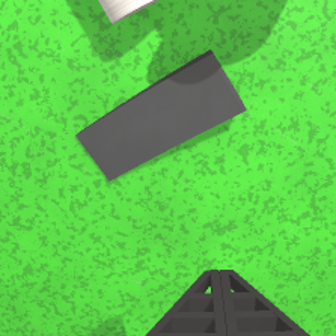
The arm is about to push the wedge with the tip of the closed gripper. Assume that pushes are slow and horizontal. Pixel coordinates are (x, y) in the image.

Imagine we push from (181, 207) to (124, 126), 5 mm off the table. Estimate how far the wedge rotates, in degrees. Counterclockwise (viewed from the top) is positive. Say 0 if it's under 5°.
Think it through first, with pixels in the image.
In the image, it goes mostly up.
The center of mass is at (174, 109).
The push's line passes left of the center of mass.
Pushing up, left of the center of mass, turns it clockwise.
Answer: -28
